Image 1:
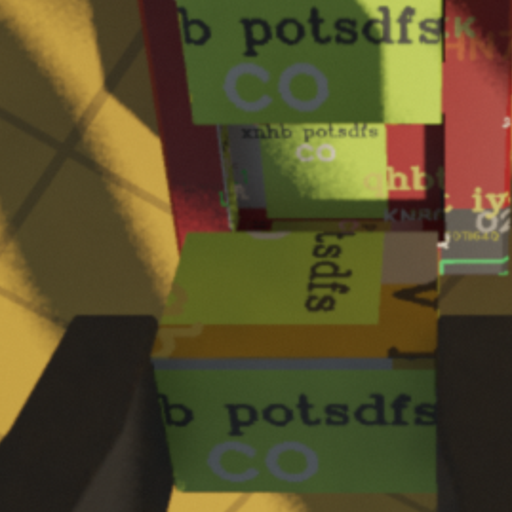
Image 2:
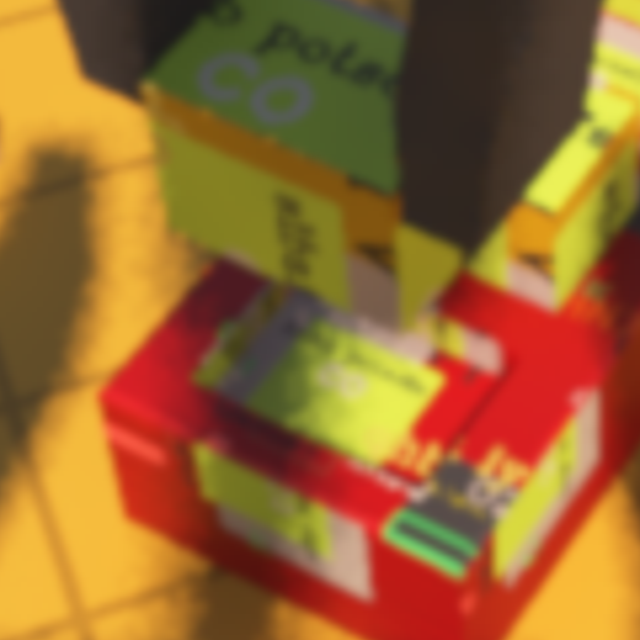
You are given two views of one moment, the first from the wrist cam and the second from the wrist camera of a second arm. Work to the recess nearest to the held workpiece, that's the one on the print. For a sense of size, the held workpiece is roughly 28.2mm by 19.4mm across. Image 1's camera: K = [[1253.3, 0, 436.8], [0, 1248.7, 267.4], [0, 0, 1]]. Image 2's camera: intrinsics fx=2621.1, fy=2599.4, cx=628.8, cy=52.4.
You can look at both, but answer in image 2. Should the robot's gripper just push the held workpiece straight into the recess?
Yes. It's lined up and straight, so push it straight in.
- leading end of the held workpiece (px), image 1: (317, 299)
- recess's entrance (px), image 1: (335, 180)
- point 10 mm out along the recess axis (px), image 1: (330, 222)
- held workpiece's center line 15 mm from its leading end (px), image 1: (306, 384)
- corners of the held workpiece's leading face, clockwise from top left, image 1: (187, 231), (438, 231), (439, 361), (207, 361)
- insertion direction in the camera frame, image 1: [0.00, -0.60, 0.80]
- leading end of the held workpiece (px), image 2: (337, 218)
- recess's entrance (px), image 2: (357, 367)
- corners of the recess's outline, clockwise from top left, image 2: (298, 252), (522, 356), (421, 492), (190, 379)
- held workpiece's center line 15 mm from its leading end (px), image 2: (326, 119)
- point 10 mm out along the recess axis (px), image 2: (351, 311)
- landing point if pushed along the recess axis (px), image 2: (353, 368)
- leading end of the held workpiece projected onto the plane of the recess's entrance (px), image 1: (333, 182)
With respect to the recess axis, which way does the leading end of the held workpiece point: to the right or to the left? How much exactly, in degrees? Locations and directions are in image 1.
0.1° right
